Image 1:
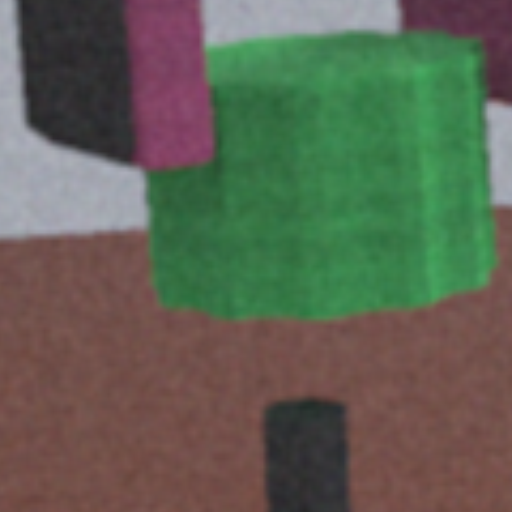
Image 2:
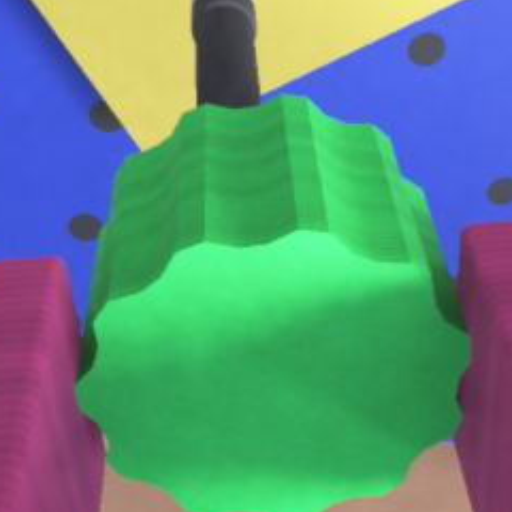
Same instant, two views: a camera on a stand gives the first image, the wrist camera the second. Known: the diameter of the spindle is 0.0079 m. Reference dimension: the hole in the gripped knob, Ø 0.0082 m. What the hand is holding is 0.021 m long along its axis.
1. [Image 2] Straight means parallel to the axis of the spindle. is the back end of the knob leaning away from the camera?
no
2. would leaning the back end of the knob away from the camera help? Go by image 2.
yes
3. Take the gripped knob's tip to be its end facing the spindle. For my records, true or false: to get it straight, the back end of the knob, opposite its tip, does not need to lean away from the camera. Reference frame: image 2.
False
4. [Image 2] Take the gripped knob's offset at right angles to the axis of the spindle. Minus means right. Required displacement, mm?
2.8 mm
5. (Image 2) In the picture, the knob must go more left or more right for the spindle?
More left
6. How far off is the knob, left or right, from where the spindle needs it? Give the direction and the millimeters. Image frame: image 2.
2.8 mm right
